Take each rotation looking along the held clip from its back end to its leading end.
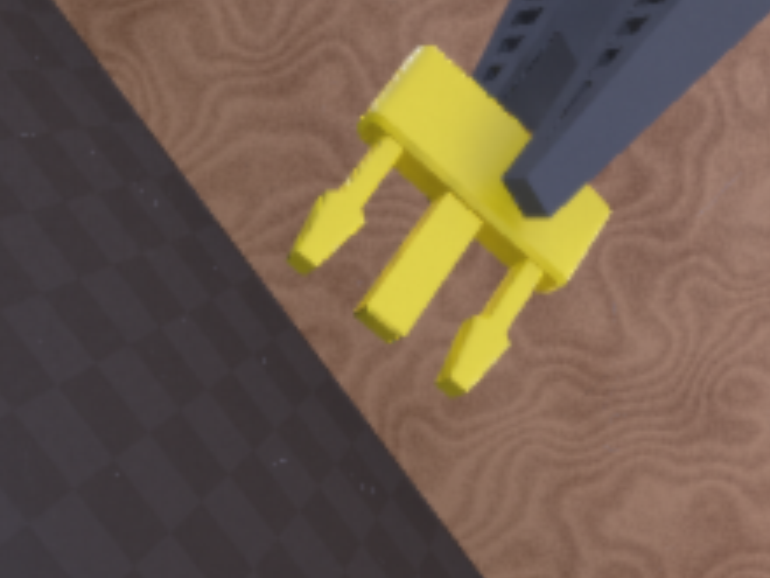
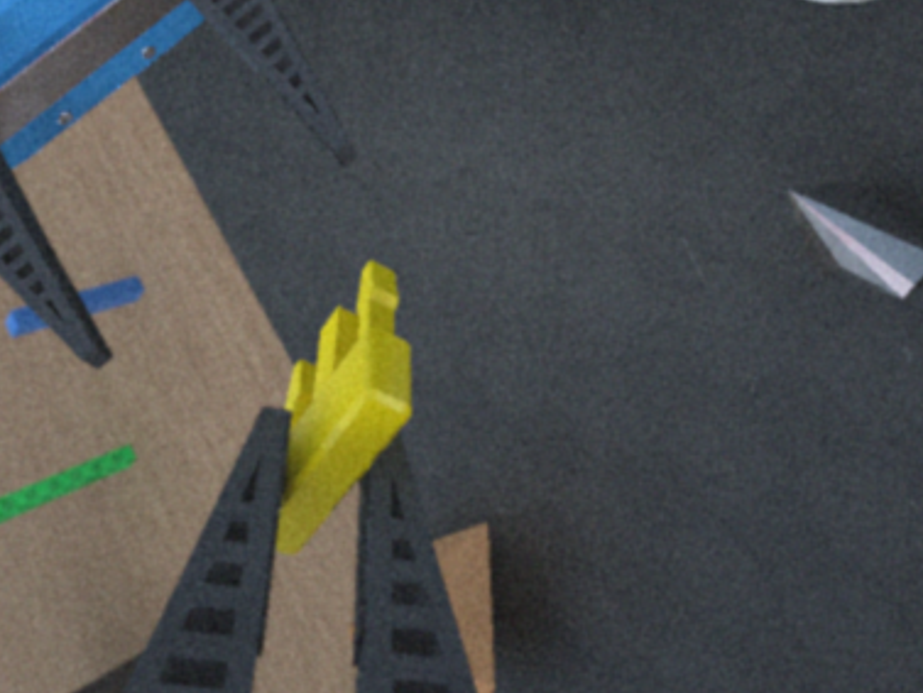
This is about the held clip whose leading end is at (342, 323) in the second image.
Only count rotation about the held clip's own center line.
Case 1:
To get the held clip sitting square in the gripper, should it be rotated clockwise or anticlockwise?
anticlockwise

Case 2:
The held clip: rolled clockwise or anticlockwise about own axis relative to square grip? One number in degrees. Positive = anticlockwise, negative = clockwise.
-23

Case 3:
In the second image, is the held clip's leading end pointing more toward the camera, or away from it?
away
